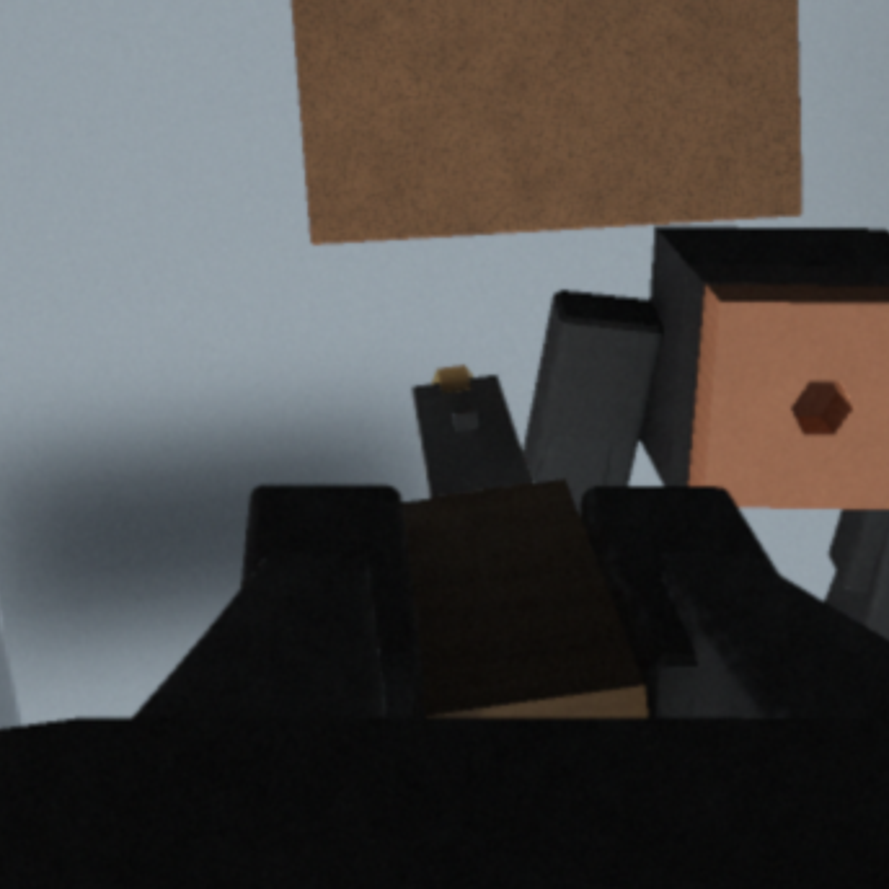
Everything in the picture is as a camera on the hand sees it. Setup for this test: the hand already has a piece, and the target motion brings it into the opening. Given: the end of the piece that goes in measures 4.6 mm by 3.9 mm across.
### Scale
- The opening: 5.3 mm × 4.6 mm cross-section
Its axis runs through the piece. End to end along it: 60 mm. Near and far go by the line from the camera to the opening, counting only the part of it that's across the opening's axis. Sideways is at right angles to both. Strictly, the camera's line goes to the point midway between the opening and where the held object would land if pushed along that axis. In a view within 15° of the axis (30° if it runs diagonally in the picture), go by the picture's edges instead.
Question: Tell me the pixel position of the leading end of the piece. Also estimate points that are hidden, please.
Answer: [453, 385]
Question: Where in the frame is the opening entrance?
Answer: [822, 408]
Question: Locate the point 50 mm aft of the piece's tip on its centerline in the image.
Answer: [517, 648]
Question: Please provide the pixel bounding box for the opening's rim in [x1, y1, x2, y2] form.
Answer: [792, 381, 851, 434]
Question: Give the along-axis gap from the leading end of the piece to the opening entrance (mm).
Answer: 2 mm
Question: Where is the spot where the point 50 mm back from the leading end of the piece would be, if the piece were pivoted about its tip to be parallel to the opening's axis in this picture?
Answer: [517, 648]
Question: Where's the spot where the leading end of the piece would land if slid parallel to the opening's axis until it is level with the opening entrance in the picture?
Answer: [450, 376]
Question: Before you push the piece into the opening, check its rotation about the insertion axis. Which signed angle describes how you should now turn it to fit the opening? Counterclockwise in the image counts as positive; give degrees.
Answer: -9°
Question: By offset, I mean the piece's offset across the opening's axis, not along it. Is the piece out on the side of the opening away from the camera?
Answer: No
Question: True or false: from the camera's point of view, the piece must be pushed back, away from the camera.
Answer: True
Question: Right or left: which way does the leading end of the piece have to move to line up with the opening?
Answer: right
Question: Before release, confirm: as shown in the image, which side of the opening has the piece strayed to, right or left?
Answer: Left
